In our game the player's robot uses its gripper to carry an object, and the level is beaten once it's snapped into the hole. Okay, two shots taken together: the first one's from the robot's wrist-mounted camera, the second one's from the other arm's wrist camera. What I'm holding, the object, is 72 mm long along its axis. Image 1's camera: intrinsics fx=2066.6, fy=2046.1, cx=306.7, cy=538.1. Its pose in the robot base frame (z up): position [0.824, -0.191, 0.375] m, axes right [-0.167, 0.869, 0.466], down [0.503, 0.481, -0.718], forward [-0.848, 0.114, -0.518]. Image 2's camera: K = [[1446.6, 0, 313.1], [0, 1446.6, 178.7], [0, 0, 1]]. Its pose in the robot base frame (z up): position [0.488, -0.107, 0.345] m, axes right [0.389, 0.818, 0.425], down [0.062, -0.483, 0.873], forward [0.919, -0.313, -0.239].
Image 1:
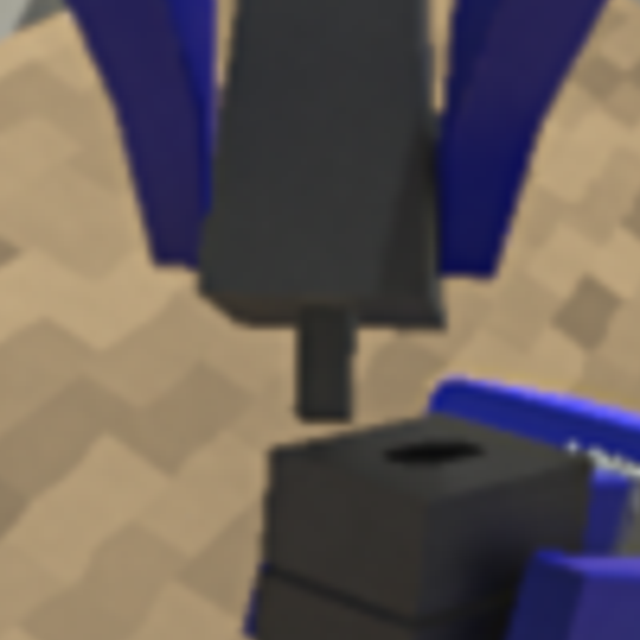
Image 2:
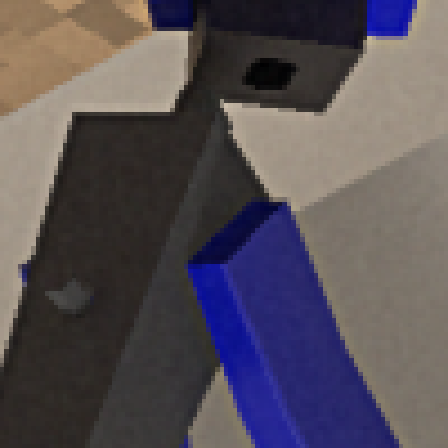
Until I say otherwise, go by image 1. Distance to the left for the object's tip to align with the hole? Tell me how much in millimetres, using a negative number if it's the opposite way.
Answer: -10.5
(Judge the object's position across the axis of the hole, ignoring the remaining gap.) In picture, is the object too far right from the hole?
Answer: No
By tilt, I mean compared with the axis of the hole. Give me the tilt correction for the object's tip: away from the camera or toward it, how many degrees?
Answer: Away from the camera, 19°
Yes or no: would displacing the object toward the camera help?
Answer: No
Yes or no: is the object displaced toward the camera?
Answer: Yes
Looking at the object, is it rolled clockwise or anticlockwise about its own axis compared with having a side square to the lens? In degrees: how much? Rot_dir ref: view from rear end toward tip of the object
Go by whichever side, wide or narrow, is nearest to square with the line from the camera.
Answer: 7° clockwise
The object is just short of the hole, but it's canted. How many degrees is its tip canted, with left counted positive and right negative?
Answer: -3°
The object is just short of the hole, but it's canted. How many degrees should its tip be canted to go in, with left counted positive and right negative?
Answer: +3°
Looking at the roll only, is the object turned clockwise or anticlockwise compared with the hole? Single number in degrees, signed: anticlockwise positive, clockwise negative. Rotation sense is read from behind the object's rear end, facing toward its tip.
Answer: 34
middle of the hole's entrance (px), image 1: (434, 452)
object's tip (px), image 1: (323, 421)
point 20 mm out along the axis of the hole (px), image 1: (456, 241)
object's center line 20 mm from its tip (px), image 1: (331, 207)
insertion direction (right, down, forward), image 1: [-0.08, 0.95, 0.31]
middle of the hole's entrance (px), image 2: (269, 74)
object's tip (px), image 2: (207, 107)
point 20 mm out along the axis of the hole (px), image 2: (258, 226)
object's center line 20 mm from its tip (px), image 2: (158, 234)
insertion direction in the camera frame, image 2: [0.06, -0.96, 0.29]
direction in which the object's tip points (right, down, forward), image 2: [0.26, -0.81, 0.52]
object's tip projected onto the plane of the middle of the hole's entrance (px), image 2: (208, 89)
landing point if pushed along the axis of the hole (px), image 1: (321, 447)
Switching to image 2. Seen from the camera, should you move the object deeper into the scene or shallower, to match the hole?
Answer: Shallower
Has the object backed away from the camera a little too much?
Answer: Yes
